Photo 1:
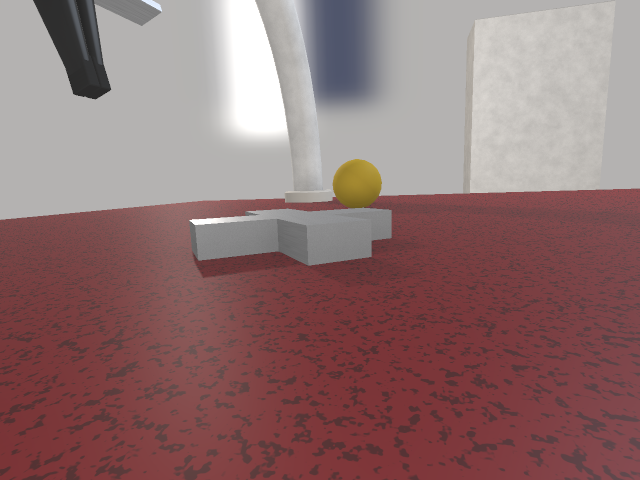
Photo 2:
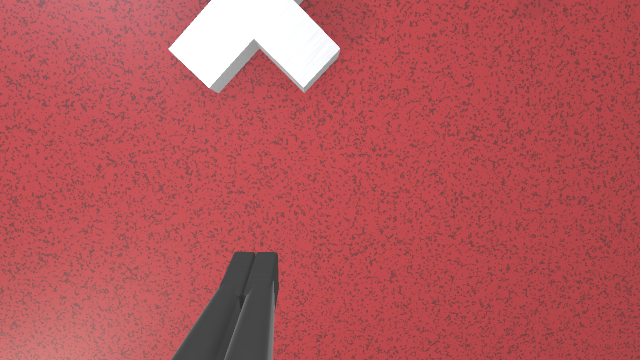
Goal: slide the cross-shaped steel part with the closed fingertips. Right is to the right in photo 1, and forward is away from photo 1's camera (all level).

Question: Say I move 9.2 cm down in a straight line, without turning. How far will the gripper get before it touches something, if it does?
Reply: About 8.5 cm
